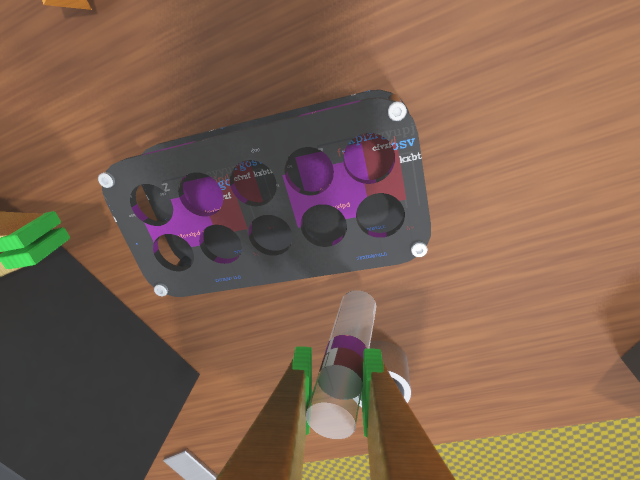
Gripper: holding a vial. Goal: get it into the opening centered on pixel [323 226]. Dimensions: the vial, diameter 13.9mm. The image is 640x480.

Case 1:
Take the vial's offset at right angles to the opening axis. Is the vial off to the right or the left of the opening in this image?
The right

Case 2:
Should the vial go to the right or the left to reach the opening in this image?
The left

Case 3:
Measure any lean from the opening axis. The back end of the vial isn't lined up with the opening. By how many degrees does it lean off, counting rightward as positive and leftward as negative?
-6.0°

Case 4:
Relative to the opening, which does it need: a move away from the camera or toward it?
toward
